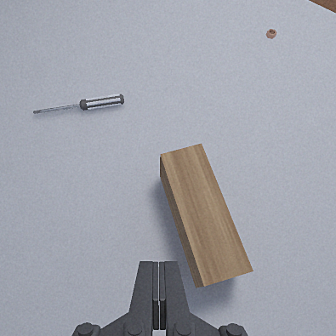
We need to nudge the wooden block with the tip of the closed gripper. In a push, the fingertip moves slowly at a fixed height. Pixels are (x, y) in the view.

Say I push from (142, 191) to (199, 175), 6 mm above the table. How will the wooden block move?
It slides, and turns clockwise by about 20° (seen from above).
